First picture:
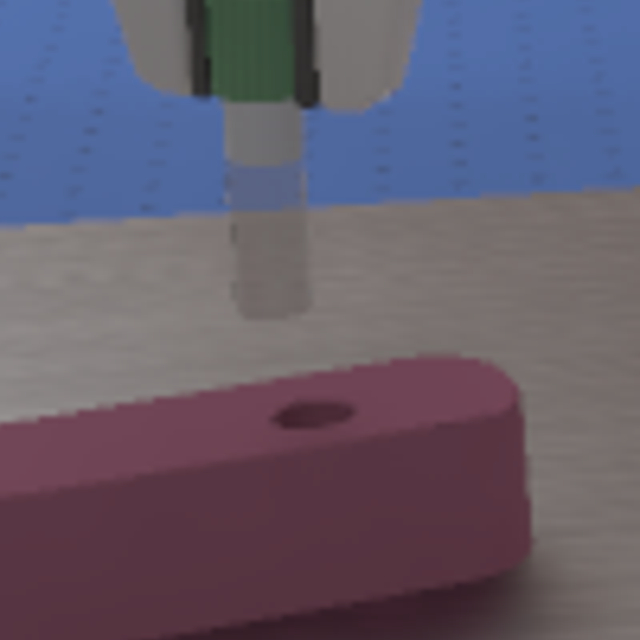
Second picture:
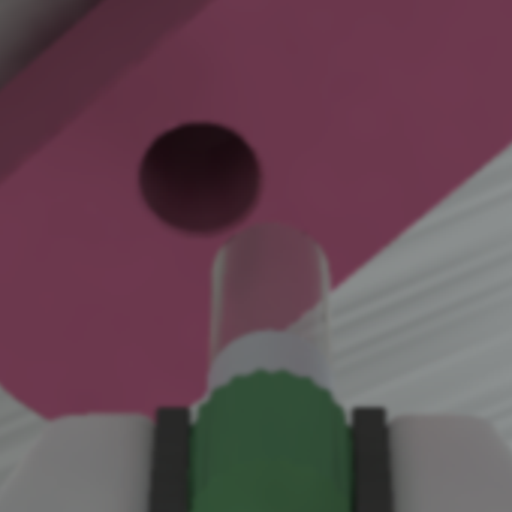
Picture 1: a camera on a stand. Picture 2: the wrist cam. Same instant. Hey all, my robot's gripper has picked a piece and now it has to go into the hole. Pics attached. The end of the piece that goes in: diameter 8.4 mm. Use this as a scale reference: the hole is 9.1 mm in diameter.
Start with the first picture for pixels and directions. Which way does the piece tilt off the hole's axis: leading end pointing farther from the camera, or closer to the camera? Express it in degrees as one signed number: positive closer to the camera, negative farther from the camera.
-1
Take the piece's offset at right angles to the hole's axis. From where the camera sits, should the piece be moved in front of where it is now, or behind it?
in front
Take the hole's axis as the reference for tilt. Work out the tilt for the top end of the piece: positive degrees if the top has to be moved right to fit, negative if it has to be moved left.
-2°
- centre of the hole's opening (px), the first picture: (312, 413)
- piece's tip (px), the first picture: (274, 309)
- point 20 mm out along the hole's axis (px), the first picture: (295, 237)
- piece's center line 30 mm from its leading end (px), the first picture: (258, 42)
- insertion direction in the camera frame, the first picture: [0.04, 0.94, 0.33]
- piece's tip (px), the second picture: (270, 270)
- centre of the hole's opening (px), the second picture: (199, 179)
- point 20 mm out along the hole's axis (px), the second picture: (205, 299)
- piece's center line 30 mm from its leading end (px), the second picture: (270, 482)
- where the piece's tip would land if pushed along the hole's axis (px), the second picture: (264, 207)
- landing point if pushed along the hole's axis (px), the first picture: (283, 402)
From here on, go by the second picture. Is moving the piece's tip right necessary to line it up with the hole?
no
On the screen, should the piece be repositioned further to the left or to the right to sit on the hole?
It should be repositioned further to the left.
